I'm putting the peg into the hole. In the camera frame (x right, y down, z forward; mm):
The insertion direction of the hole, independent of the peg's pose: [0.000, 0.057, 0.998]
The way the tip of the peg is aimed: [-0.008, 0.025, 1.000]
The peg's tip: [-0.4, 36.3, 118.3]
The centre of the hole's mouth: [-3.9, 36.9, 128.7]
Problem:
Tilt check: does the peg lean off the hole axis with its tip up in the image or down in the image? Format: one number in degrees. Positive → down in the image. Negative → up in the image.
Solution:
-1.8
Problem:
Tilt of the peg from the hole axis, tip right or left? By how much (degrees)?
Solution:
0.4 degrees left
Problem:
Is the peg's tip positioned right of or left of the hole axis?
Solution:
Right
